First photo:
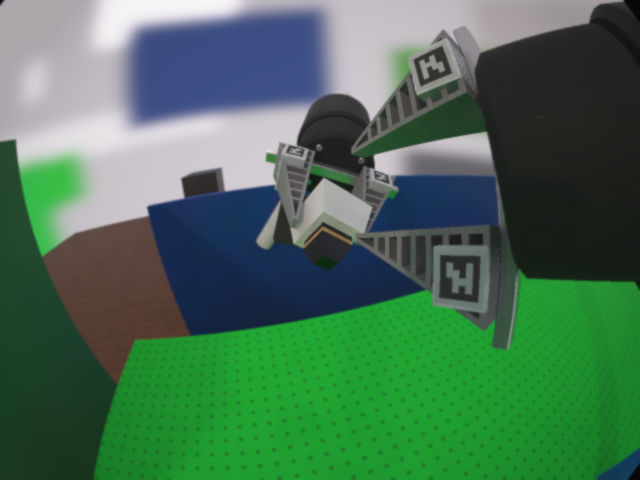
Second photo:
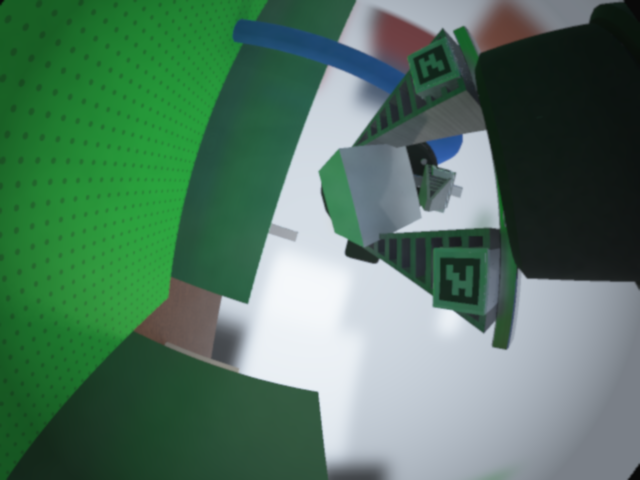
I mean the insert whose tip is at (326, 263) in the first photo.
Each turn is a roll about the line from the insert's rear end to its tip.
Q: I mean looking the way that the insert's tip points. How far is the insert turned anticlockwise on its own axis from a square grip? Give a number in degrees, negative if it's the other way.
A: +18
